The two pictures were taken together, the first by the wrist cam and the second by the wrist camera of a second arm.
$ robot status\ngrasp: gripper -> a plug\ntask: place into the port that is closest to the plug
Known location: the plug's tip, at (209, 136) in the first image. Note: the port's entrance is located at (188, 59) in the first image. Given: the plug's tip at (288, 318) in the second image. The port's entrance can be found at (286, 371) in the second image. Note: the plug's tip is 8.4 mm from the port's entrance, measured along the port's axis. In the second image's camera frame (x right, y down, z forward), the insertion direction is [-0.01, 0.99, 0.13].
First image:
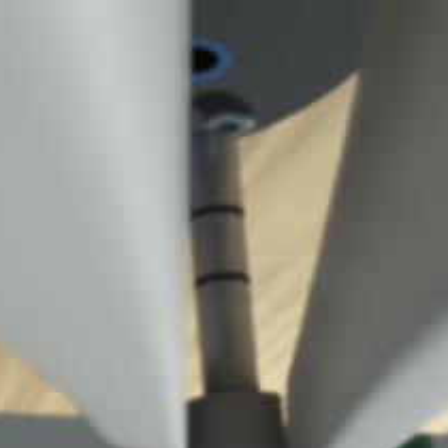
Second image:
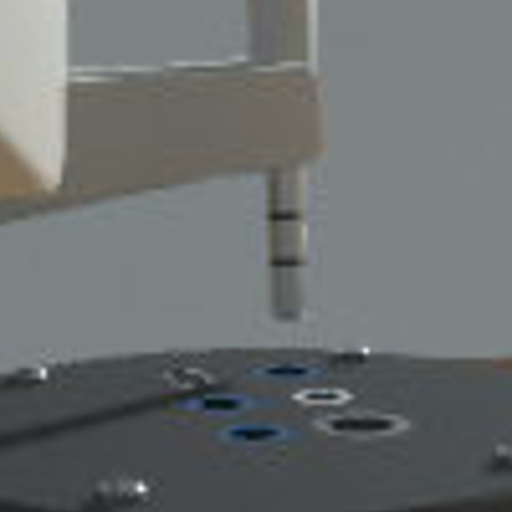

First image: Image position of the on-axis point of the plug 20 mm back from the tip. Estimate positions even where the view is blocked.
(224, 311)
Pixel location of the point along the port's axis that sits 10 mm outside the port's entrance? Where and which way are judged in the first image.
(188, 146)
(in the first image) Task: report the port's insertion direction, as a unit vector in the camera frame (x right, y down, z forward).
[0.00, -0.99, 0.11]
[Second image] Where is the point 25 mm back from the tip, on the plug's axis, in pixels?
(284, 165)
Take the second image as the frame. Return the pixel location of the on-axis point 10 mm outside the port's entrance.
(286, 311)
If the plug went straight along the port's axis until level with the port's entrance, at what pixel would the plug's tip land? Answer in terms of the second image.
(288, 368)
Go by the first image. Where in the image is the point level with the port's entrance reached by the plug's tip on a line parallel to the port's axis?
(209, 65)
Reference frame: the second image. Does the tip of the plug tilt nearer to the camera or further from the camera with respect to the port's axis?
Nearer
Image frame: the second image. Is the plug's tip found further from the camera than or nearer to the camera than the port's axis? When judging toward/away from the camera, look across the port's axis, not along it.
Further
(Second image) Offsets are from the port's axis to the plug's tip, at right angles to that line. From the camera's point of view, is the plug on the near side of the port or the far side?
The far side.
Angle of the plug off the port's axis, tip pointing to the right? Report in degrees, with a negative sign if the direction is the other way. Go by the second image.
1
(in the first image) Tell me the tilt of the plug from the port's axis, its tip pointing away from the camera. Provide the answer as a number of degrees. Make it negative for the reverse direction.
0
